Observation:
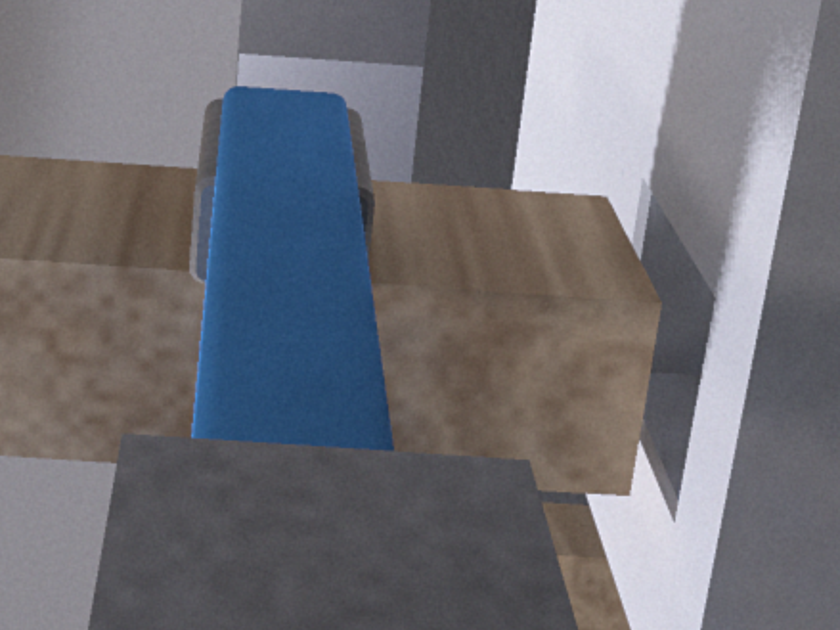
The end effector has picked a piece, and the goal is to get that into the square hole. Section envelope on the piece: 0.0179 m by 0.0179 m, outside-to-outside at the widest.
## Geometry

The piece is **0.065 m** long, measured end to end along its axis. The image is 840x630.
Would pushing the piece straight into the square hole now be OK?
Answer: Yes. It's lined up and straight, so push it straight in.
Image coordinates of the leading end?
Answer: (617, 337)
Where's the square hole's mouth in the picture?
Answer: (657, 339)
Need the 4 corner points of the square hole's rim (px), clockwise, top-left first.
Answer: (643, 188), (710, 301), (673, 509), (614, 369)
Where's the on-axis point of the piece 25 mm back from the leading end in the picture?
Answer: (331, 318)
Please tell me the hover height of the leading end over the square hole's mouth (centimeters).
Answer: 0.35
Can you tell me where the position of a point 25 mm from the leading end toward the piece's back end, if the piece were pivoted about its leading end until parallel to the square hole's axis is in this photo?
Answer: (332, 318)
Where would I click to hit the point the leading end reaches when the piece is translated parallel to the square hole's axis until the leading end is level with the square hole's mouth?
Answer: (658, 340)
